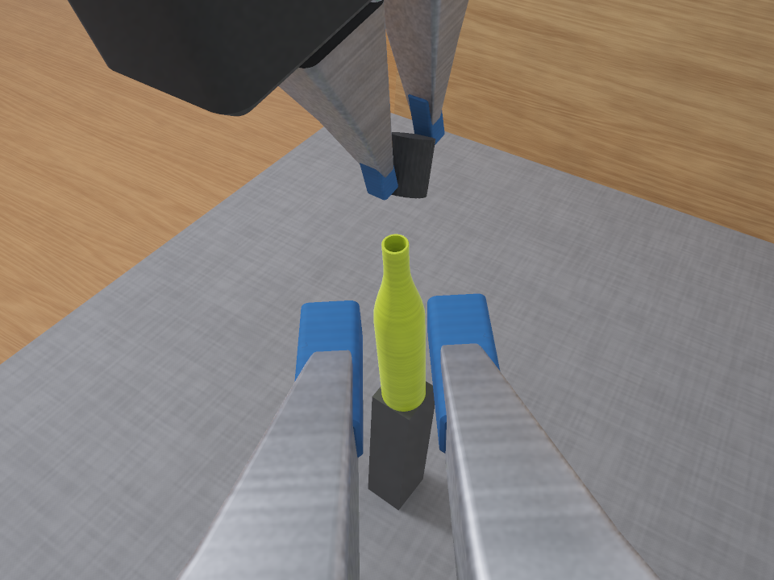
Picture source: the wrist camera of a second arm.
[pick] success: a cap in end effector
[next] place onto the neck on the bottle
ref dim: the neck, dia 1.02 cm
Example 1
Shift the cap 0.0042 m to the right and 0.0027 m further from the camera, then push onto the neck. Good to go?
No. That move goes the wrong way. Swing the cap's tail end 11° to the left and 32° nearer to the camera, pivoting on its leading end. Shift the cap 0.0042 m to the left and 0.0027 m further from the camera. Then slide it straight on.
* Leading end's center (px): (404, 193)
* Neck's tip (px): (395, 243)
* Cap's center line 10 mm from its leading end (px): (409, 163)
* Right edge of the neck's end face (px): (408, 243)
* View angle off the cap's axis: 79°
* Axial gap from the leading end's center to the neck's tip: 0.0277 m
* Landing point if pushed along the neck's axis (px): (406, 248)
